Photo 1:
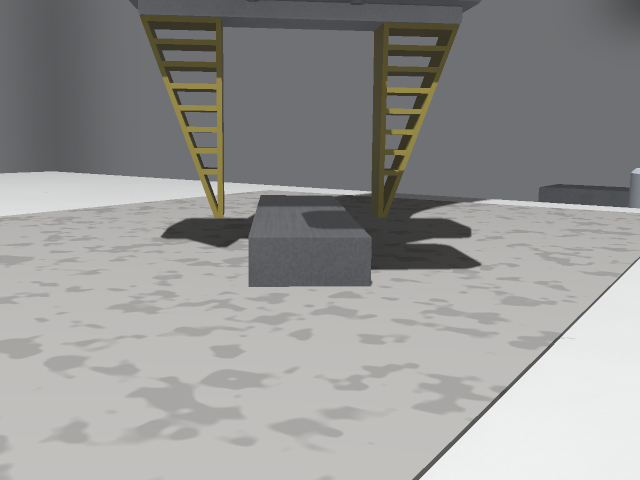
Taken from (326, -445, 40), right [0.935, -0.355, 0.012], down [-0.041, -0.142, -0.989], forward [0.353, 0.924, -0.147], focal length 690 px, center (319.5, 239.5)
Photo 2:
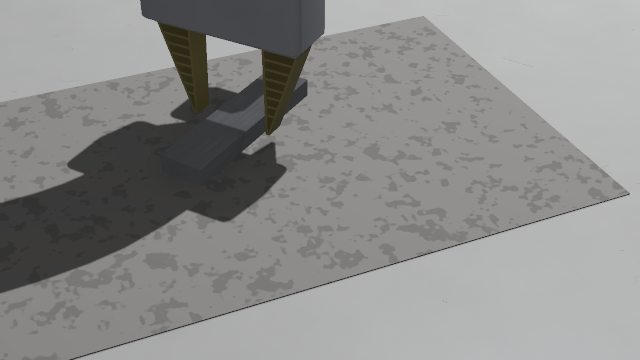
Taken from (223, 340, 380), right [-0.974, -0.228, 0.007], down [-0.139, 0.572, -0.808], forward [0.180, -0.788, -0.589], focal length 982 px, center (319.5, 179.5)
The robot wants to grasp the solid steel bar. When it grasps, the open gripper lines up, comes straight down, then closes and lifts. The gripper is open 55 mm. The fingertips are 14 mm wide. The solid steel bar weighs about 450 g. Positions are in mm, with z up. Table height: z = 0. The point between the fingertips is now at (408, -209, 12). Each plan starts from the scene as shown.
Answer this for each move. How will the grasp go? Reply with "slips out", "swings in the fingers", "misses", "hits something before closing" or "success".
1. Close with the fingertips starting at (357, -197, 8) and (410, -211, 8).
hits something before closing
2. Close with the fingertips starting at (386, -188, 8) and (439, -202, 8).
success
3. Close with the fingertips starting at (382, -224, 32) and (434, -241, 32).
misses
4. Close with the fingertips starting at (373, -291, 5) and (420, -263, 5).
slips out
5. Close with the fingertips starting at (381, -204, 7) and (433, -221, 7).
success
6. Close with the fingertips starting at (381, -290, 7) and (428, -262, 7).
slips out
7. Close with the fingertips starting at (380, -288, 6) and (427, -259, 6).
slips out
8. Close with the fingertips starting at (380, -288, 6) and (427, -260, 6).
slips out
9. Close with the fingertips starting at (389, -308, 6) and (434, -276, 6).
misses
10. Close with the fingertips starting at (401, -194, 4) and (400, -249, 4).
hits something before closing
